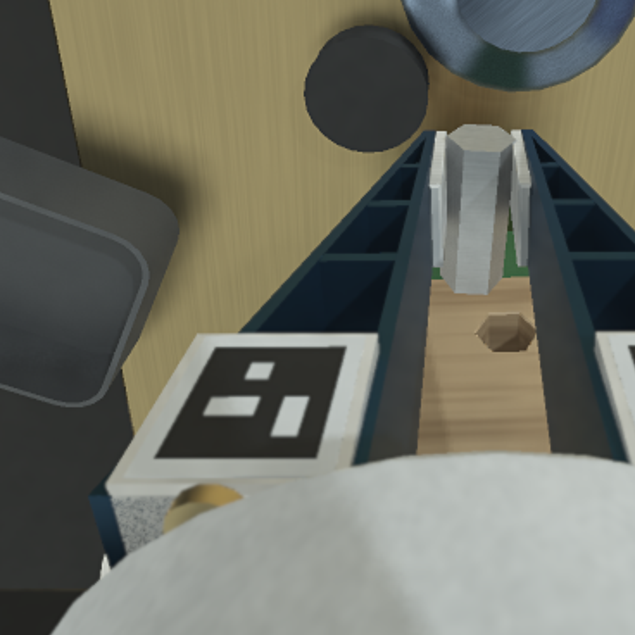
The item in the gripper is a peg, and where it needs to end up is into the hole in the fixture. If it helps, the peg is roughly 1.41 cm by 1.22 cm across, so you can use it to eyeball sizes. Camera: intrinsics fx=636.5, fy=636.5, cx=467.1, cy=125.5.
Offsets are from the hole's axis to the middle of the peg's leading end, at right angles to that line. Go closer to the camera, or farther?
Farther.

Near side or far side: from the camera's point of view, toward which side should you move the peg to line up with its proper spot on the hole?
Far side

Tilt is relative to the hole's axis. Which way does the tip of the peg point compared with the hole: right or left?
Left

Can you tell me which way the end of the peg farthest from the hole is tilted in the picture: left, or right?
Right

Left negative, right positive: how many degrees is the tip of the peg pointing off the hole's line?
-4°

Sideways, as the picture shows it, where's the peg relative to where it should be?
Too far left

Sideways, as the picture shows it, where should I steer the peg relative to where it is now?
Further right

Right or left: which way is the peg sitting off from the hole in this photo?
left
